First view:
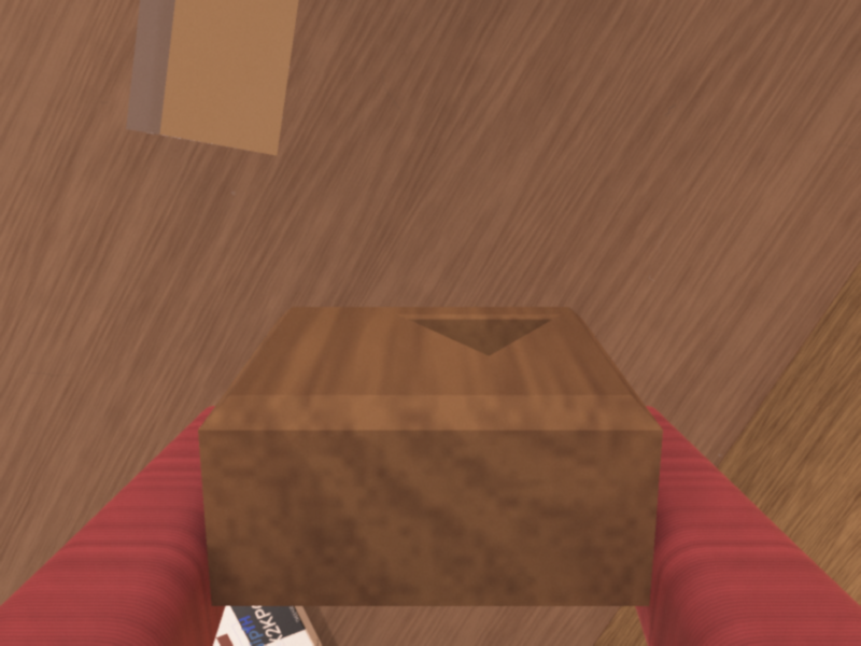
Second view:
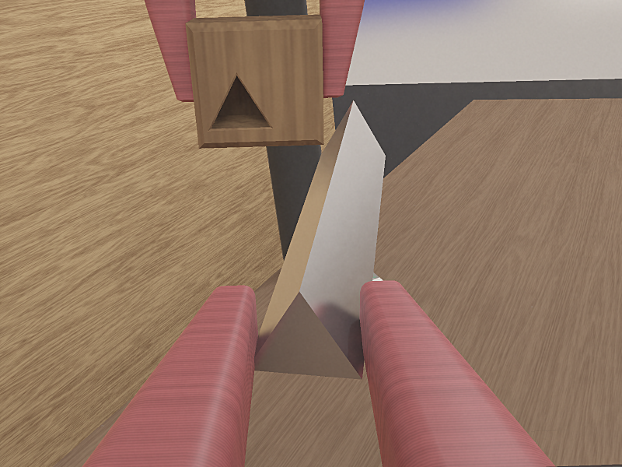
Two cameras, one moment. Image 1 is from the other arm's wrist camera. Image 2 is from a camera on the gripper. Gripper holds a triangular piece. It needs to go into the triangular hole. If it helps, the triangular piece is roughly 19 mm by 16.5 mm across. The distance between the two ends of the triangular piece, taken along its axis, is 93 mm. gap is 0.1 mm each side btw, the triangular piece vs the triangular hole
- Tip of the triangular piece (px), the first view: (189, 139)
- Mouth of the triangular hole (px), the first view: (481, 326)
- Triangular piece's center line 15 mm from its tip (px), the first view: (205, 9)
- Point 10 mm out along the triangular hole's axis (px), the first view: (483, 244)
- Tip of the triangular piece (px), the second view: (353, 137)
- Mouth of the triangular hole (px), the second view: (239, 111)
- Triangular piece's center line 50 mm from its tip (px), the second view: (333, 218)
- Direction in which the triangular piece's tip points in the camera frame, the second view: [0.15, -0.50, 0.86]
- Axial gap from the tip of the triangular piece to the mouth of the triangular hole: 22 mm
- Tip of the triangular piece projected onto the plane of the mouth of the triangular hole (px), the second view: (347, 118)
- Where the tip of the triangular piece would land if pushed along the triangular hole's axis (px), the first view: (202, 319)

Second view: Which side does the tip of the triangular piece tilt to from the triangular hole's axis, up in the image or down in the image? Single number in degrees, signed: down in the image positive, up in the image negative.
-5.3

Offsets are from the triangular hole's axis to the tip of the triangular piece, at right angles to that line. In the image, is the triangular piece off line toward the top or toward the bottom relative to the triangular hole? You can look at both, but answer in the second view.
Toward the bottom

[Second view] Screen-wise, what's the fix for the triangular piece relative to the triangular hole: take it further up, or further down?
Take it further up on the screen.

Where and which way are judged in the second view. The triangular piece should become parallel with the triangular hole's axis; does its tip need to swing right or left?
Left

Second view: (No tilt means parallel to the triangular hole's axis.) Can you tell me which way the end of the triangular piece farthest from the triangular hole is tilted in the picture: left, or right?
Left
